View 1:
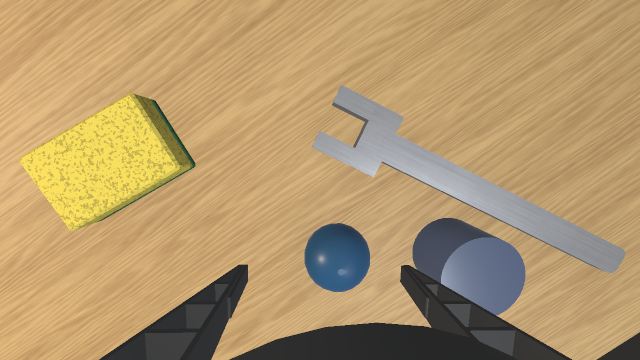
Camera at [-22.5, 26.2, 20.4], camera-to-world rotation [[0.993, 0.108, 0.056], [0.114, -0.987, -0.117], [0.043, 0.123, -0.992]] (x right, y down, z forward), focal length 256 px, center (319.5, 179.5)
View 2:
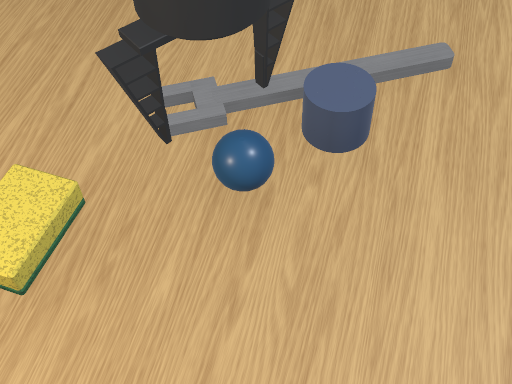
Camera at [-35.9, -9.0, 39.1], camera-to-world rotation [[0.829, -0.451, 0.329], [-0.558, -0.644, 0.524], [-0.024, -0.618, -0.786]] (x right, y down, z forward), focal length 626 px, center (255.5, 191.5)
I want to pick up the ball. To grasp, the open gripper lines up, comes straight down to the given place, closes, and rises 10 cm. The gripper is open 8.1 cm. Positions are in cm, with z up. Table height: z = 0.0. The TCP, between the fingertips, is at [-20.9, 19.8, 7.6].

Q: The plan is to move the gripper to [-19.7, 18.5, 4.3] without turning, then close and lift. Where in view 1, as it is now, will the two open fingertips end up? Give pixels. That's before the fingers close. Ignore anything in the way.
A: [276, 268] and [397, 268]

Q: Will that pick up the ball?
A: No

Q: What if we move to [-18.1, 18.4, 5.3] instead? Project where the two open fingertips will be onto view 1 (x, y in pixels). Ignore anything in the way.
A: [300, 279] and [427, 279]

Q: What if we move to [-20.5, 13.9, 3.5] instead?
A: [261, 323] and [374, 323]

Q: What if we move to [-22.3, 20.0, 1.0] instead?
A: [250, 227] and [354, 229]

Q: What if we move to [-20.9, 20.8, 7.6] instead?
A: [250, 253] and [403, 254]

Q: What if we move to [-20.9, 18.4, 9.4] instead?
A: [236, 319] and [409, 318]

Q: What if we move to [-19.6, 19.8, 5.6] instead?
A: [277, 258] and [409, 259]

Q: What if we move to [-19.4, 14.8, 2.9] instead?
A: [278, 307] and [387, 306]
